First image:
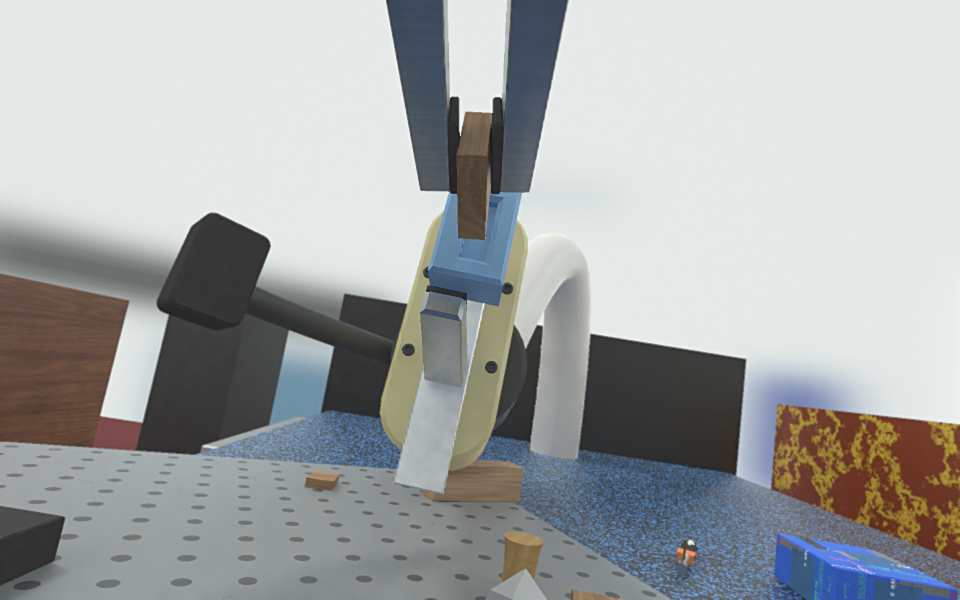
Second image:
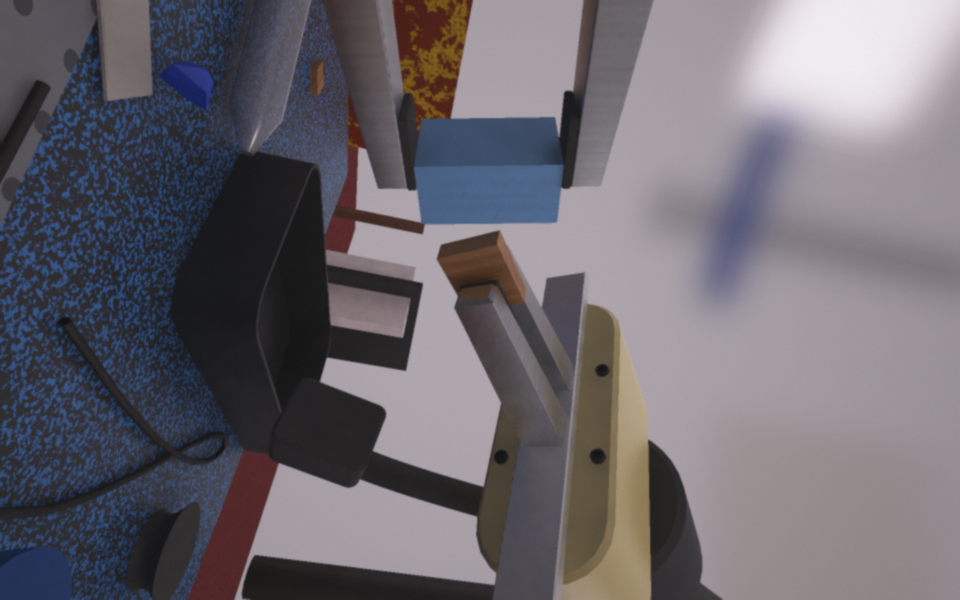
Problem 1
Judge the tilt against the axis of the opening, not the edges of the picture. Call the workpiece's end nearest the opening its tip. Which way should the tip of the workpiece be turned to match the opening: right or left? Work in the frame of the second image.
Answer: Right
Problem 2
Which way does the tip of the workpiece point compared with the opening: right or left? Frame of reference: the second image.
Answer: Left
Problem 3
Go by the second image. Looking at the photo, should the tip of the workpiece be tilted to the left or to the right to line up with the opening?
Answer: To the right.
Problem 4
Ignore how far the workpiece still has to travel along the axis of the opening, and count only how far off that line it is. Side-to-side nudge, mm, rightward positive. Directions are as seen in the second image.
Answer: 5.0 mm
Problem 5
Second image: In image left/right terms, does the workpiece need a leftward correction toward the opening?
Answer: No
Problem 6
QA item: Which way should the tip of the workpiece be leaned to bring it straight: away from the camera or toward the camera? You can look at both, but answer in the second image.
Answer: The tip should be leaned 6° toward the camera.
